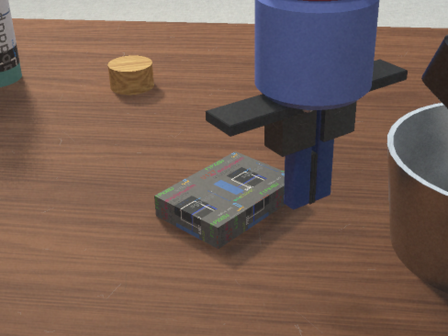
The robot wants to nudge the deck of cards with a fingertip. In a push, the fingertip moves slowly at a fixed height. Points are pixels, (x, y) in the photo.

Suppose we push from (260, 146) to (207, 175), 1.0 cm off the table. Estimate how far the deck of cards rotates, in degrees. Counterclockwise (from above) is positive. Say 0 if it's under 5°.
34
